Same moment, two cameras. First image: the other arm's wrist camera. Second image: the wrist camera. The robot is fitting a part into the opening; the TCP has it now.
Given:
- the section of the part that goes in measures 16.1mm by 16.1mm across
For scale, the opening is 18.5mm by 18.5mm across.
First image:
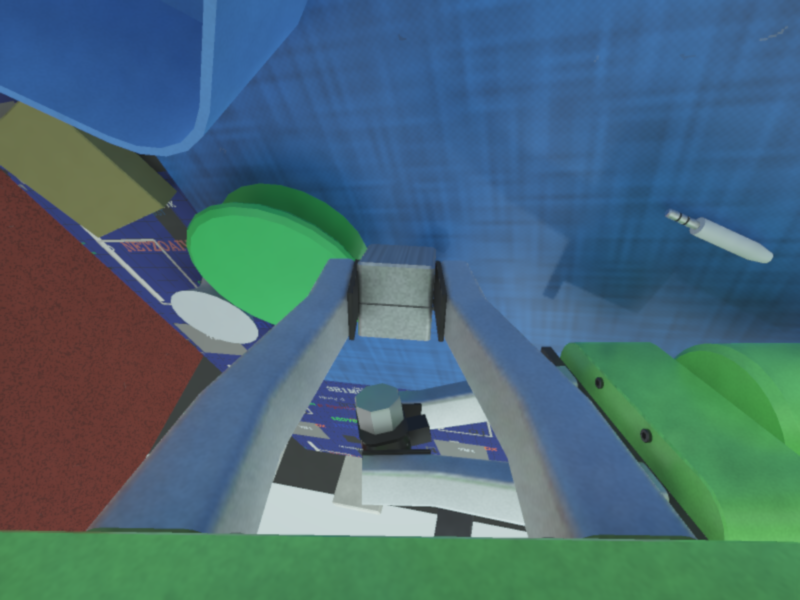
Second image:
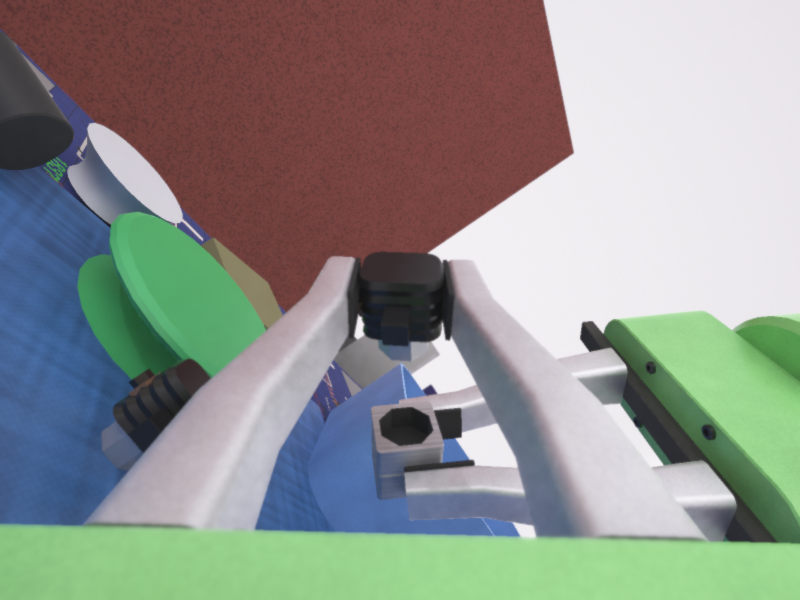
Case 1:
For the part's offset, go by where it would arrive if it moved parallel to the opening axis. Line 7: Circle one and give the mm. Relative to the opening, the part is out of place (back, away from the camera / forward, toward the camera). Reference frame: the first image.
Back, away from the camera, 1.1 mm
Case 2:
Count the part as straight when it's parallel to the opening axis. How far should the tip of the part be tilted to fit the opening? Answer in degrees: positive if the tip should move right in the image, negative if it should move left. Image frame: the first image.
+9.2°
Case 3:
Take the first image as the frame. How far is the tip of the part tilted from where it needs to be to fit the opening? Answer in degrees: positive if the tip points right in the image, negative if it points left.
-9.2°
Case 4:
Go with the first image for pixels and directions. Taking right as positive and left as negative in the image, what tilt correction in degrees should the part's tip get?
9.2°
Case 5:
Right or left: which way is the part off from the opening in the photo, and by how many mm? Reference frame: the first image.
Left, 6.6 mm
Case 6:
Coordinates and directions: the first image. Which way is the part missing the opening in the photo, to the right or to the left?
It's missing it to the left.
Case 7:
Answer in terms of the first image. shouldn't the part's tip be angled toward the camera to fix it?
no
